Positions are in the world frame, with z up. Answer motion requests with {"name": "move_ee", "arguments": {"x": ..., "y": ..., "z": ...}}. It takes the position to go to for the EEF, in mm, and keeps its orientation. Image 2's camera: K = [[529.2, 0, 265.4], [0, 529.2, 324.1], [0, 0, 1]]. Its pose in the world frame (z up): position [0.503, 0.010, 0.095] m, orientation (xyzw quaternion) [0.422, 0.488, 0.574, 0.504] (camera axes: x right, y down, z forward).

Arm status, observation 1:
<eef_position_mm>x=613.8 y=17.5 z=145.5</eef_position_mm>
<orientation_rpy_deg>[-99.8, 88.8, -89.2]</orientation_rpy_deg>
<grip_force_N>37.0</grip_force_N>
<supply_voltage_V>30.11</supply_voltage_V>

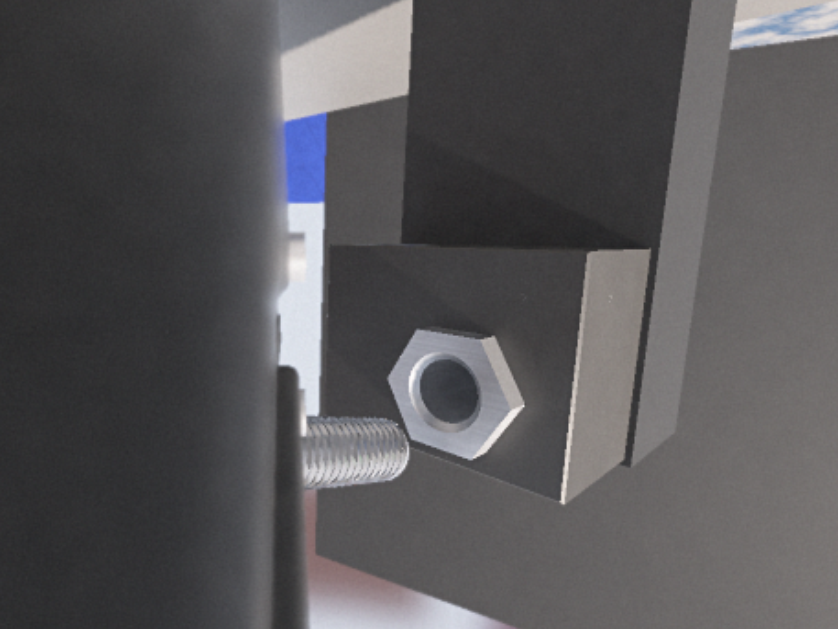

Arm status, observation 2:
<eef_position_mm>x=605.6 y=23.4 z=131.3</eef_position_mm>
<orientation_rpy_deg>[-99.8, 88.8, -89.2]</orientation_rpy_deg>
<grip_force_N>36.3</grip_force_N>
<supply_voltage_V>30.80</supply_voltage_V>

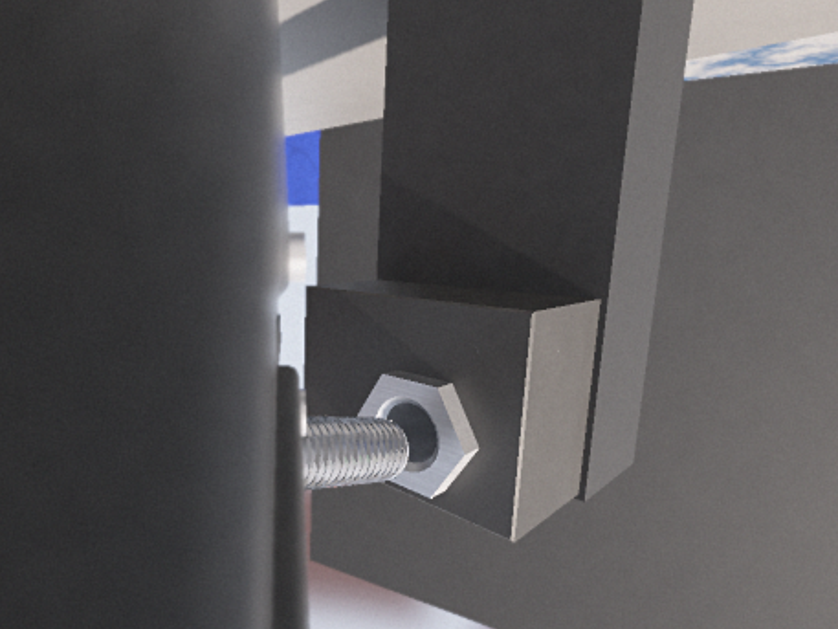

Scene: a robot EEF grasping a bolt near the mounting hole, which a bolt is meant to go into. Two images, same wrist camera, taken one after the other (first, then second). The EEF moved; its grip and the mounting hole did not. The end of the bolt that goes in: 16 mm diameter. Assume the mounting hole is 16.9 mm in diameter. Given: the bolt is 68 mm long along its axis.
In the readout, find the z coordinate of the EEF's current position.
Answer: 131.3 mm

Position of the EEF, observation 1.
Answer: x=613.8 y=17.5 z=145.5
